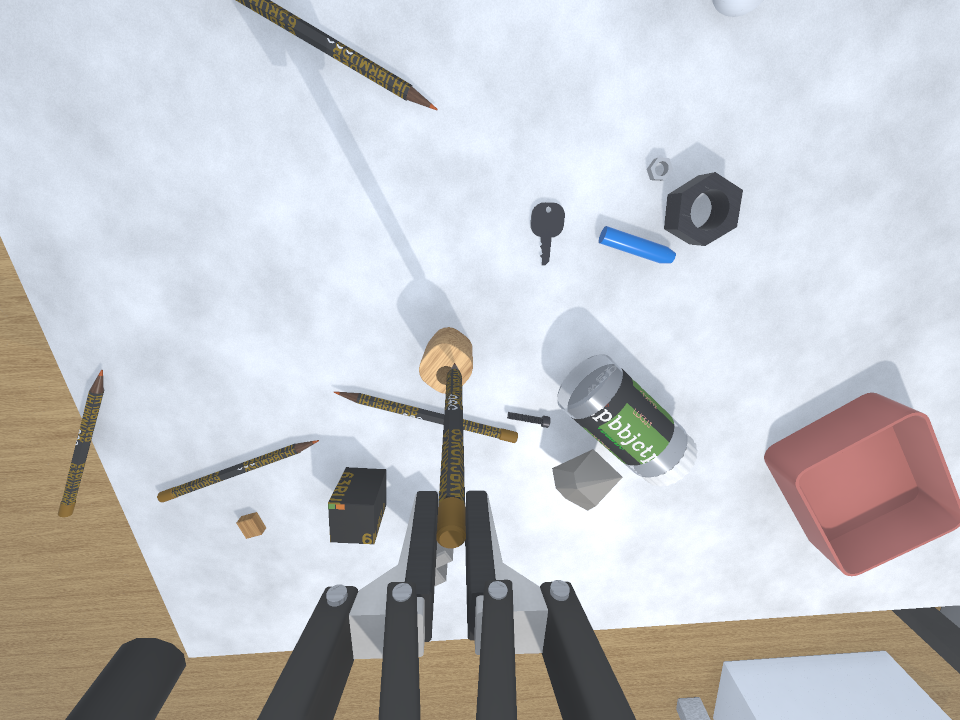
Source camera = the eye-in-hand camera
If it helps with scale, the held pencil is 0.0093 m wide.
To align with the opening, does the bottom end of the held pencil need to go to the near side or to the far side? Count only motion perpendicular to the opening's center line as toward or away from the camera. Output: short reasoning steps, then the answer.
Leading end at x=454, y=363, opening at x=446, y=375
Gap along the axis ≈ 0.2 mm
Pushed straight in, it lands at x=454, y=363
Its miss has a component of 13.1 px to the near side
Scale that way ≈ 1.41 px/mm
Offset = 13.1 / 1.41 = 9.3 mm
Answer: far side
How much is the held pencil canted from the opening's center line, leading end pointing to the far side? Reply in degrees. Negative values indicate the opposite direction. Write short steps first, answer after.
Leading end at x=454, y=363
50 mm back along its center line: x=454, y=397
If it were straight, that would be at x=450, y=395
The difference has a component of 2.1 px to the far side
At about 1.69 px/mm, that's 2.1 / 1.69 = 1.2 mm
Its rear end leans asin(1.2 / 50) = 1° that way, so its leading end points to the near side
Answer: -1
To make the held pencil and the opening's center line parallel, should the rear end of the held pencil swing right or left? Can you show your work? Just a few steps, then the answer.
Leading end at x=454, y=363
50 mm back along its center line: x=454, y=397
If it were straight, that would be at x=450, y=395
The difference has a component of 3.5 px right
At about 1.85 px/mm, that's 3.5 / 1.85 = 1.9 mm
Its rear end leans asin(1.9 / 50) = 2° that way, so its leading end points left
Answer: left
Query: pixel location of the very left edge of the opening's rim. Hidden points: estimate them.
x=436, y=374
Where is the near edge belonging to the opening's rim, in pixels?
x=447, y=366
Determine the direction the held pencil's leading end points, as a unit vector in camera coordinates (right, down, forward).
[-0.05, -0.36, 0.93]
